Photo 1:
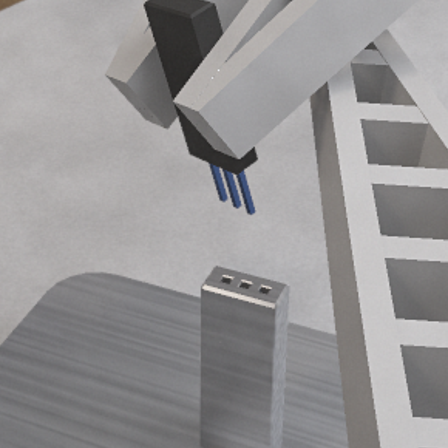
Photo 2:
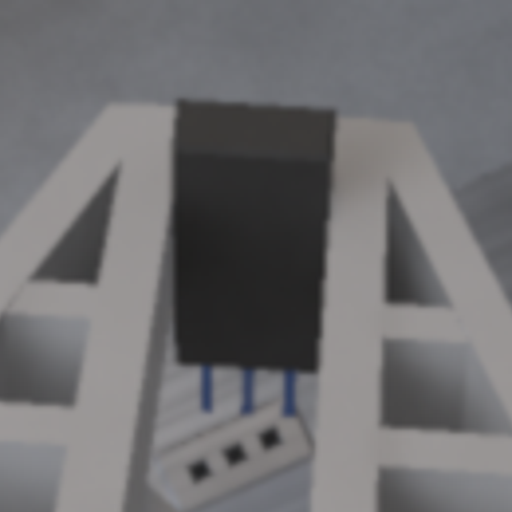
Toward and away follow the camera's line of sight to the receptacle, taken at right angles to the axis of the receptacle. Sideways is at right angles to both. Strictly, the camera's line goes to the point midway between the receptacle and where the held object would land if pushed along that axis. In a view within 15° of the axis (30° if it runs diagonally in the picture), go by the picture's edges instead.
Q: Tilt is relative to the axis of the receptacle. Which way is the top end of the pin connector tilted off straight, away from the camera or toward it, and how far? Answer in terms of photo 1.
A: Toward the camera, 2 degrees
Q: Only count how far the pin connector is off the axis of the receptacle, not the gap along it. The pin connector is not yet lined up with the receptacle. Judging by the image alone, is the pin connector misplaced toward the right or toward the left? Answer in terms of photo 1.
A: Toward the left
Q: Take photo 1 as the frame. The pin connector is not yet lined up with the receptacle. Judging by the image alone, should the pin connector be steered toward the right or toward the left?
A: Toward the right
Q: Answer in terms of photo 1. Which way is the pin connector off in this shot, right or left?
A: It's off to the left.
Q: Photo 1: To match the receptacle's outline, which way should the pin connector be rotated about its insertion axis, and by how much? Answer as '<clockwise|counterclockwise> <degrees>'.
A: counterclockwise 26
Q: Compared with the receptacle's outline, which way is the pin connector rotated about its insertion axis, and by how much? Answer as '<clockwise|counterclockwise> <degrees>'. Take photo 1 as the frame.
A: clockwise 26
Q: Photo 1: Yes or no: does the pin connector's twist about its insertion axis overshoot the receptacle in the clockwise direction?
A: Yes
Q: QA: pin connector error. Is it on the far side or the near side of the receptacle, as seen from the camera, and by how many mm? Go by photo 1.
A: Far side, 2.1 mm
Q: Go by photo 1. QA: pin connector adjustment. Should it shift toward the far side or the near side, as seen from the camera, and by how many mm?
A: Near side, 2.1 mm
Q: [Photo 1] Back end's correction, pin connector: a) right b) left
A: a
